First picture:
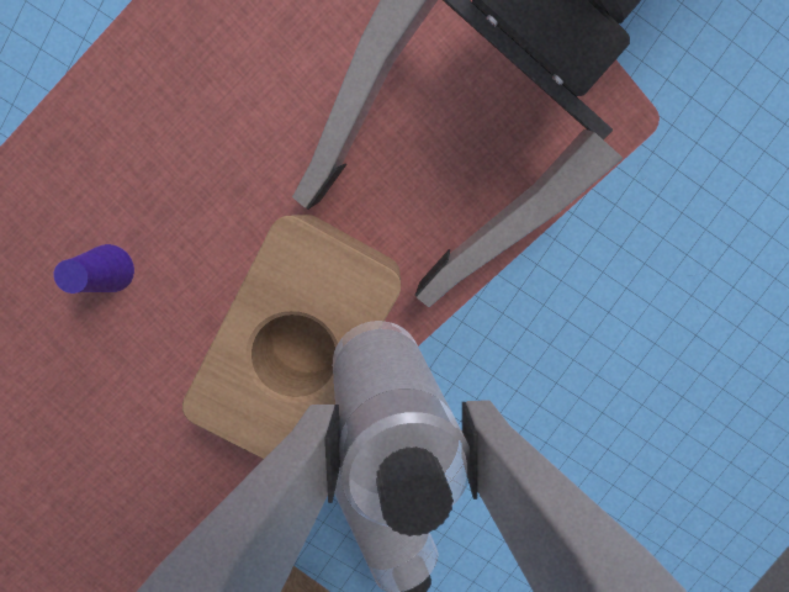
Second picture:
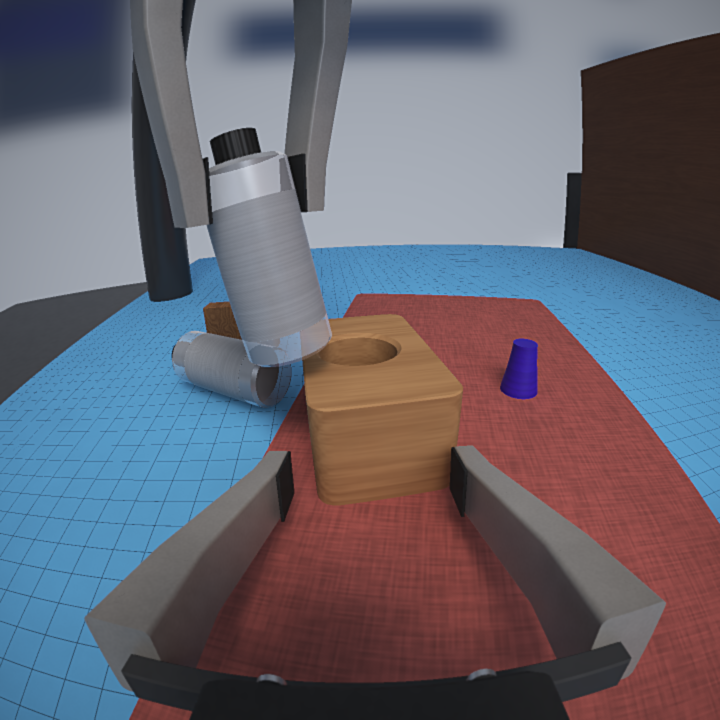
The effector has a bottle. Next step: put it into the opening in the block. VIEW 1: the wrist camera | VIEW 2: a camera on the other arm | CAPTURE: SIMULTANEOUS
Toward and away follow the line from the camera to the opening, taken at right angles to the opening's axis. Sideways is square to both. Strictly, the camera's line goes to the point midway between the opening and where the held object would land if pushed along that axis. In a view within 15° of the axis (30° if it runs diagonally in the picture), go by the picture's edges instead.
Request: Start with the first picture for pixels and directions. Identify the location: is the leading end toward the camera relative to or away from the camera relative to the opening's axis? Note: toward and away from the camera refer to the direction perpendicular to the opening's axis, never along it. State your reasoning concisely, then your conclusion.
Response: The first picture: leading end at x=376, y=360, opening at x=293, y=357
The second picture: leading end at x=291, y=349, opening at x=358, y=347
Let g be the gap along the axis, d the offset away from the first picture's camera, and s the offset to the right in the first picture
s ≈ 33.5 mm
In the first picture it looks -17.9 mm out along the axis: 0.34 g + 0.92 d - 0.2 s = -17.9
In the second picture it looks 0.4 mm out along the axis: 0.93 g + 0.36 d - 0.1 s = 0.4
Solving: g = 10.2 mm, d = -15.9 mm
Answer: Toward
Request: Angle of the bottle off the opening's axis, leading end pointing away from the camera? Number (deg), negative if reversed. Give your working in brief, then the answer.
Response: Leading end at x=376, y=360
50 mm back along its center line: x=393, y=421
If it were straight, that would be at x=370, y=405
The difference has a component of 7.1 px away from the camera
At about 2.93 px/mm, that's 7.1 / 2.93 = 2.4 mm
Its tail end leans asin(2.4 / 50) = 3° that way, so its leading end points toward the camera
Answer: -3
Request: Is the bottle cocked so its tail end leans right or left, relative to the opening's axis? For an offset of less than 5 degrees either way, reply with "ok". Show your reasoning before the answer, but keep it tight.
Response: Leading end at x=376, y=360
50 mm back along its center line: x=393, y=421
If it were straight, that would be at x=370, y=405
The difference has a component of 27.9 px right
At about 3.06 px/mm, that's 27.9 / 3.06 = 9.1 mm
Its tail end leans asin(9.1 / 50) = 10° that way, so its leading end points left
Answer: Right
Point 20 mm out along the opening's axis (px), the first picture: x=283, y=372
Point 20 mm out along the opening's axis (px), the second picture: x=356, y=307
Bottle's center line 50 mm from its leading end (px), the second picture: x=257, y=233
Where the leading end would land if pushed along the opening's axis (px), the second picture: x=293, y=371
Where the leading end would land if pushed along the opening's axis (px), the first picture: x=377, y=353
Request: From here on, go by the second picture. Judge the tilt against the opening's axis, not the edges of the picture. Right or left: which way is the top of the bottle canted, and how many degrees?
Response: Left, 11 degrees
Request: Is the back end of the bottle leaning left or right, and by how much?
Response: Left, 11°
